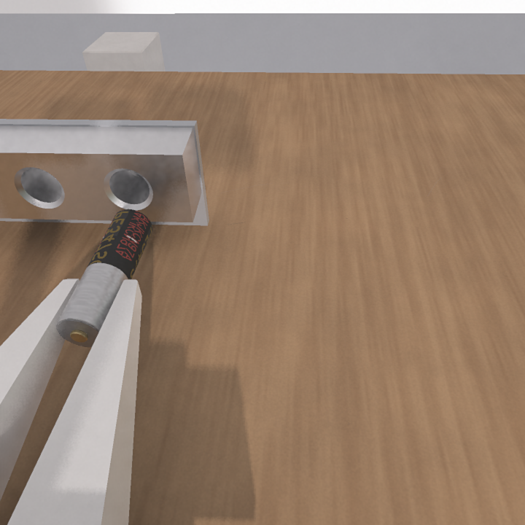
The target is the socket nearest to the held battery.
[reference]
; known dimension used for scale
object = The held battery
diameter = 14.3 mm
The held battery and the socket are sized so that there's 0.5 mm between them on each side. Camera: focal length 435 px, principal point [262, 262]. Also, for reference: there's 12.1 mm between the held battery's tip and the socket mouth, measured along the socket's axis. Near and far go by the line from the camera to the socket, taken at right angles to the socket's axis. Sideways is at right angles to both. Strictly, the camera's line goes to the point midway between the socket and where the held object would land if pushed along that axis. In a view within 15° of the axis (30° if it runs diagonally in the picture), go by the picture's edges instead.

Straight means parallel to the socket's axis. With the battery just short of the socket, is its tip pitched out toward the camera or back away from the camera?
Out toward the camera
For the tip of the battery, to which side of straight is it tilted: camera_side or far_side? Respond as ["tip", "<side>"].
["tip", "camera_side"]
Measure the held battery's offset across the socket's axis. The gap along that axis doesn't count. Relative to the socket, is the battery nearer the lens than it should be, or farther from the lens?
Farther
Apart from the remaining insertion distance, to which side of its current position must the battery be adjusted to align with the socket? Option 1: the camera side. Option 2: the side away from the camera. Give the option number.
1
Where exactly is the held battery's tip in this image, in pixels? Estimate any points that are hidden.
[133, 223]
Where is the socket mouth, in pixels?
[128, 190]
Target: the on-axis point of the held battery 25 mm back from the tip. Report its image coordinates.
[110, 272]
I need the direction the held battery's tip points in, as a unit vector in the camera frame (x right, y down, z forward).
[0.11, -0.71, 0.70]
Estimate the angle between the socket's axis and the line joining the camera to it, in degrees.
39
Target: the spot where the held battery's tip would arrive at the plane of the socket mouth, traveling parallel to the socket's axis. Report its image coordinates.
[142, 204]
